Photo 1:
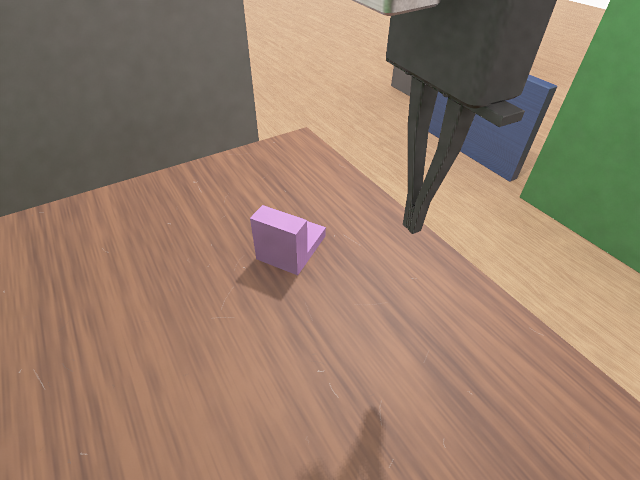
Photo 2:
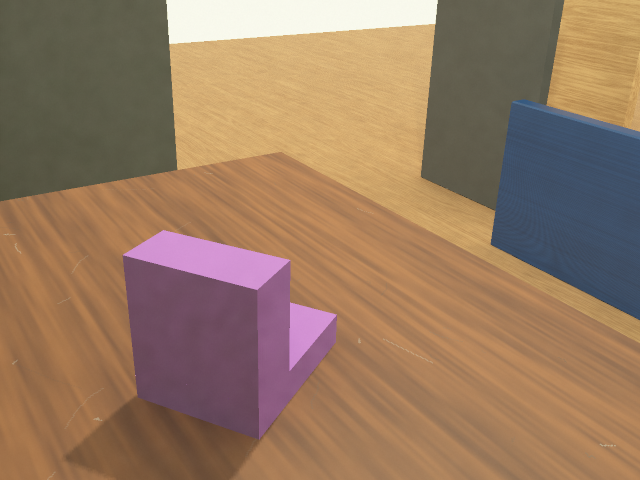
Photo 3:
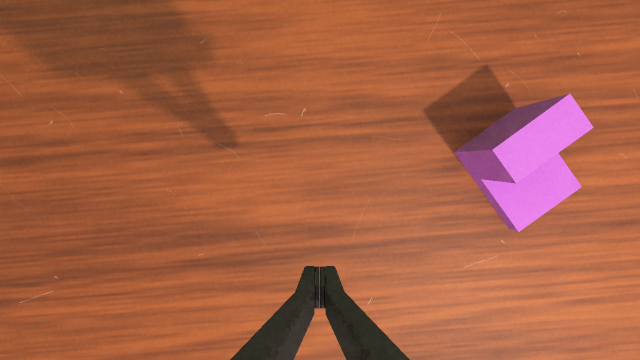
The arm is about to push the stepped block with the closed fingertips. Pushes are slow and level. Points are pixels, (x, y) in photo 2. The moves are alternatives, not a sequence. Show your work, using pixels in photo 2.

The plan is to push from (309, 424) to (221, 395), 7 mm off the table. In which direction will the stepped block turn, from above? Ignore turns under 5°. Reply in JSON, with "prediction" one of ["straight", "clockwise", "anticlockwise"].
Center of mass: (226, 334)
Looking along the push, its line passes 15 mm left of the center of mass.
Pushing on the left turns it clockwise.
Answer: {"prediction": "clockwise"}

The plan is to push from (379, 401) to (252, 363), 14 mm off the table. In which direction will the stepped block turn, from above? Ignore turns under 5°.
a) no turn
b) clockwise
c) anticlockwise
Center of mass: (226, 334)
Looking along the push, its line passes 1 mm right of the center of mass.
That leaves almost no lever to turn it.
Answer: a

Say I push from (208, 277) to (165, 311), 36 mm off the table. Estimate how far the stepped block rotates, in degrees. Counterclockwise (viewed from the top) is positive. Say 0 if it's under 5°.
Center of mass: (226, 334)
Looking along the push, its line passes 21 mm right of the center of mass.
Pushing on the right turns it counterclockwise.
Answer: 28

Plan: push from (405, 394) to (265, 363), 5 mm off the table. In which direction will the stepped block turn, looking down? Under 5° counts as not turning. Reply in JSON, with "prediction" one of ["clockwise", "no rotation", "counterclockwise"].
Center of mass: (226, 334)
Looking along the push, its line passes 13 mm right of the center of mass.
Pushing on the right turns it counterclockwise.
Answer: {"prediction": "counterclockwise"}

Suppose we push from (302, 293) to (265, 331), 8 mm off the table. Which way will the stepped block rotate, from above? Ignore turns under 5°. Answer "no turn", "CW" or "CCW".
Center of mass: (226, 334)
Looking along the push, its line passes 1 mm left of the center of mass.
That leaves almost no lever to turn it.
Answer: no turn

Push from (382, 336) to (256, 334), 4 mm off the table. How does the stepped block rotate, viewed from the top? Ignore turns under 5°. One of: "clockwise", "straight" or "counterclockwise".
Center of mass: (226, 334)
Looking along the push, its line passes 32 mm right of the center of mass.
Pushing on the right turns it counterclockwise.
Answer: counterclockwise
